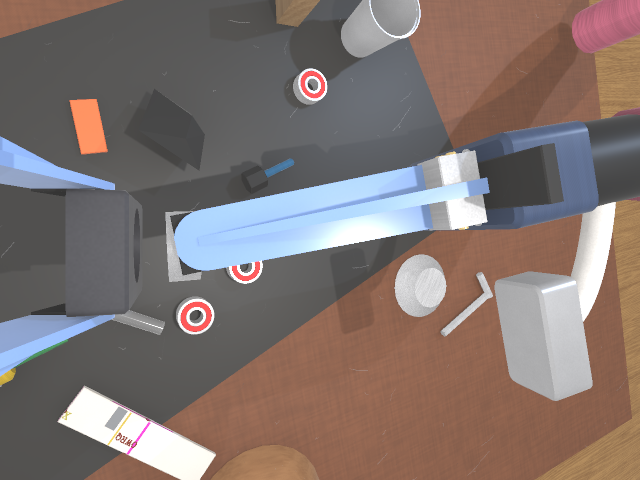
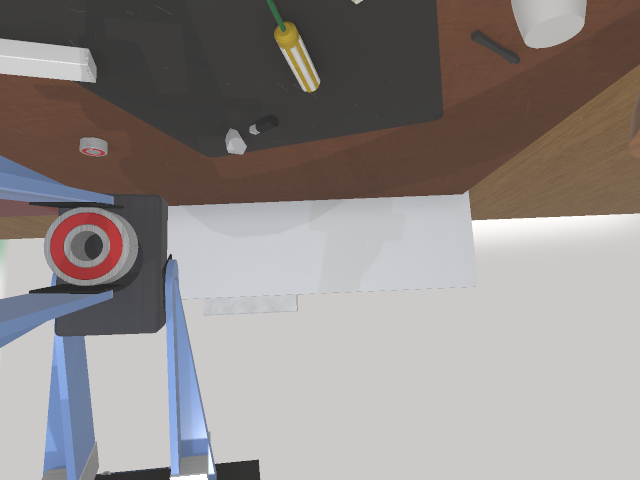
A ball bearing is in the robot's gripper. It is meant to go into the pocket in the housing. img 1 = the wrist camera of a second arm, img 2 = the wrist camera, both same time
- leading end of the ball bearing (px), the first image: (167, 246)
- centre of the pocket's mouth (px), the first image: (137, 245)
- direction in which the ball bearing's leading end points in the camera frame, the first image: [-0.95, 0.05, -0.32]
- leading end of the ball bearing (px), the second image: (99, 247)
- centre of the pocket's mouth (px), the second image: (105, 258)
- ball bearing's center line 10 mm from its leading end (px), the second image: (88, 246)
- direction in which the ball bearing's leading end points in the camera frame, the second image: [-0.15, 0.07, 0.99]
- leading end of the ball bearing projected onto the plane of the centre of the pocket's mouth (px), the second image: (107, 248)
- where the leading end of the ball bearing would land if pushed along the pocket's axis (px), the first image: (138, 247)

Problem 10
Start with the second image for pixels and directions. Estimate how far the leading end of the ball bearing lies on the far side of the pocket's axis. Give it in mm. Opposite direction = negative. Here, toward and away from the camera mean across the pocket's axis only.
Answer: -0.4

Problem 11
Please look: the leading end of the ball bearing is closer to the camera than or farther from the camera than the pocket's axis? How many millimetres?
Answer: closer, 0.4 mm

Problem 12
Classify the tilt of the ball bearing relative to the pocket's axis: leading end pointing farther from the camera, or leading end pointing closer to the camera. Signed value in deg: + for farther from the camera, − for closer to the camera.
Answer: -3

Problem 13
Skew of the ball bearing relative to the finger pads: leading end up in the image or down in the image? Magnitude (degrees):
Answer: down, 4°

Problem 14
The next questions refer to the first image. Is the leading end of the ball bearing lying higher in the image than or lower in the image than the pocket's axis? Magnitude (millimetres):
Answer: lower, 0.6 mm

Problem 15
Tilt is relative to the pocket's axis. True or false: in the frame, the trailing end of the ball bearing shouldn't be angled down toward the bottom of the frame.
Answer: False
